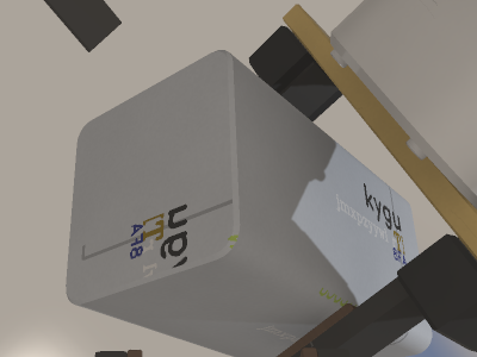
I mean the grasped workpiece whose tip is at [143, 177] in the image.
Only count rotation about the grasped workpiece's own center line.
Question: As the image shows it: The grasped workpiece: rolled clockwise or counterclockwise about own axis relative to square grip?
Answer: Clockwise
